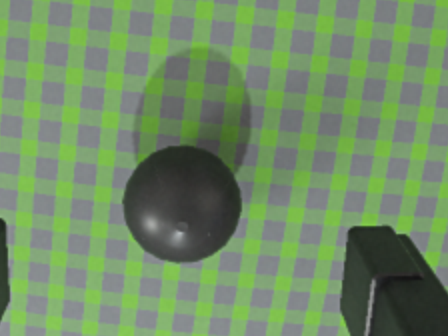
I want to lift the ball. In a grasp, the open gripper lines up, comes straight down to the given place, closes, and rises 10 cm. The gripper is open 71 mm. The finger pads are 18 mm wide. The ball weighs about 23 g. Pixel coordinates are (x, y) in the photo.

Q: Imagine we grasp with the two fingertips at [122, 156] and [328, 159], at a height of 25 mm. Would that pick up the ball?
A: No.
